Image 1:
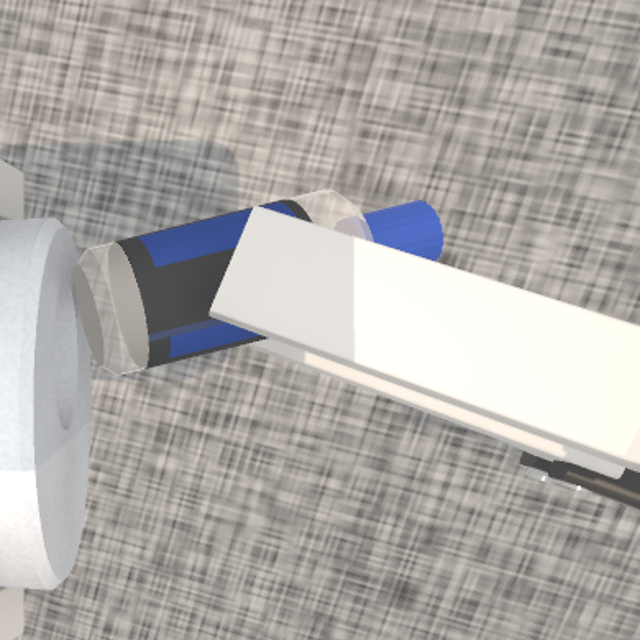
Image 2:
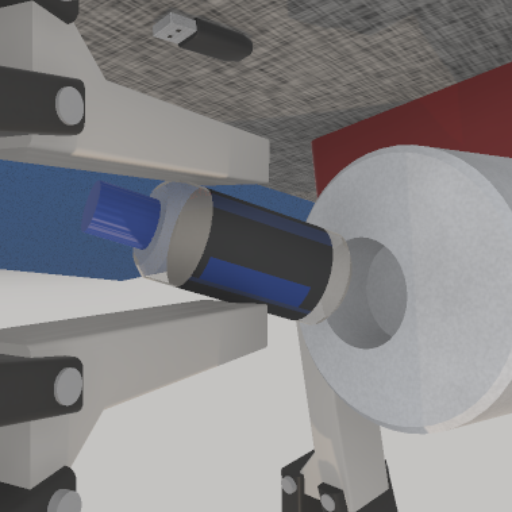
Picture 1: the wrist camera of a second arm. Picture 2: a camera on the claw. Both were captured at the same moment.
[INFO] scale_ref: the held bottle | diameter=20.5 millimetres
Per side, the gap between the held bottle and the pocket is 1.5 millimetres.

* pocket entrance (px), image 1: (66, 355)
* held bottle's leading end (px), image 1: (88, 315)
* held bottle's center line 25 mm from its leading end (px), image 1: (243, 277)
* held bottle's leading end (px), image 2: (328, 280)
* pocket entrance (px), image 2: (360, 293)
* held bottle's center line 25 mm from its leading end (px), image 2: (225, 248)
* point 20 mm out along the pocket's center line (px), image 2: (291, 297)
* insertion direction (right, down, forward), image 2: [0.80, 0.00, 0.59]
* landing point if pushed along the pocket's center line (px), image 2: (338, 280)
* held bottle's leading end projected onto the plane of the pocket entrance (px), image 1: (68, 316)
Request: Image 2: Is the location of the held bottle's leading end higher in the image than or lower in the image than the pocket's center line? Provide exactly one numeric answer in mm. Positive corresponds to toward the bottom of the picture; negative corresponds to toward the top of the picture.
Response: -3.0
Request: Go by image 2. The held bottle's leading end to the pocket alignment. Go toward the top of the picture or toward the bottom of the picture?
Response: down
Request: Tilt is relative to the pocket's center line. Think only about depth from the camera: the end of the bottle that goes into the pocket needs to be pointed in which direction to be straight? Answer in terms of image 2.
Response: Away from the camera
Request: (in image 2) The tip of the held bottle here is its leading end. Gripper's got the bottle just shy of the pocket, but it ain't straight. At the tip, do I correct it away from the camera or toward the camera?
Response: Away
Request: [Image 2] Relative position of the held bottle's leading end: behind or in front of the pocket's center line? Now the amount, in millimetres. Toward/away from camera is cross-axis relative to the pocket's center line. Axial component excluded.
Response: 6.1 mm behind
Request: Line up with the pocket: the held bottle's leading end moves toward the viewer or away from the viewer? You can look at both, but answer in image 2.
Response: toward
